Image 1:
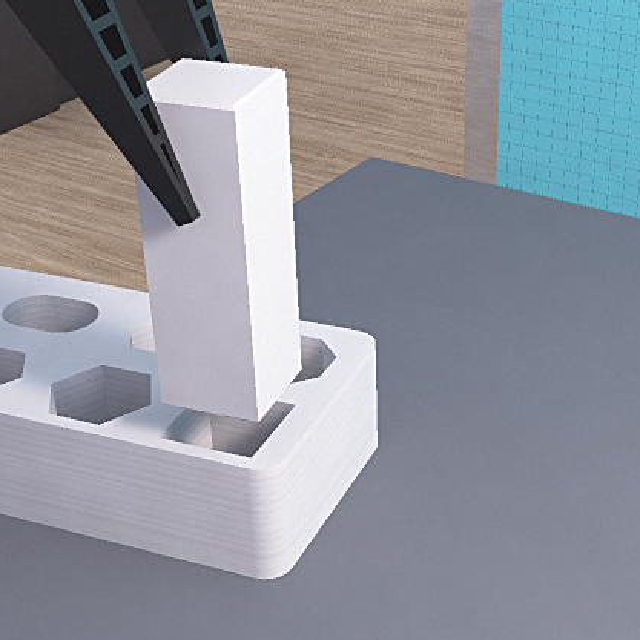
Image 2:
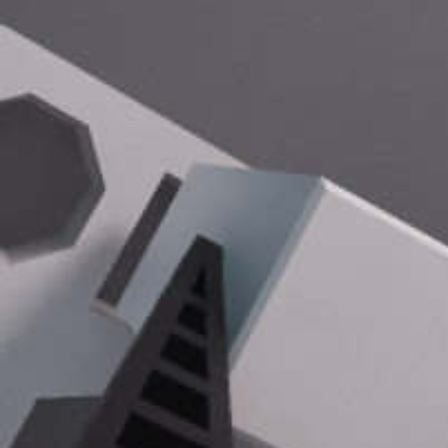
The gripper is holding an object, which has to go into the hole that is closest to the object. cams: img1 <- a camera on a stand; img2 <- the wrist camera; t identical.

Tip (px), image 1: (233, 388)
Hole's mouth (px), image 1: (228, 420)
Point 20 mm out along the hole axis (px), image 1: (223, 372)
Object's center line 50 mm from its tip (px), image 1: (221, 257)
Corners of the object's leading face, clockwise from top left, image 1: (211, 357), (297, 373), (257, 422), (167, 404)
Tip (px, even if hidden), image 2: (224, 271)
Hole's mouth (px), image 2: (194, 276)
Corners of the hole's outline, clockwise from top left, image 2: (166, 171), (296, 245), (223, 379), (89, 308)
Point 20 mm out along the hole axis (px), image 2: (209, 286)
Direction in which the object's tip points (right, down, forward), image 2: [-0.21, -0.01, 0.98]
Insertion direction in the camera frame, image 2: [-0.21, -0.01, 0.98]
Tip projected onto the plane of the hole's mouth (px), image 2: (212, 264)
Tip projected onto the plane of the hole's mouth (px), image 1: (236, 426)
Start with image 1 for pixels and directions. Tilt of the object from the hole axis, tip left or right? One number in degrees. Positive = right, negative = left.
0
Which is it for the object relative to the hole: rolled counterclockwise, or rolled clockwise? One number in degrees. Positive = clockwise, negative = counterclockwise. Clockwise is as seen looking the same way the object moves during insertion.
-1
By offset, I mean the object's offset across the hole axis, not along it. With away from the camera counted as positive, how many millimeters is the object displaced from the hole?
-4.2 mm
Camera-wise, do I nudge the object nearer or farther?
farther
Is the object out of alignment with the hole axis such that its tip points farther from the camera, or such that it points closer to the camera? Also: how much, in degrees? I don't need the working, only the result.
0°
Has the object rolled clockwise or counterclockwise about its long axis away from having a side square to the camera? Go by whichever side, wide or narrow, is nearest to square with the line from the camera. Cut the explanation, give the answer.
Clockwise
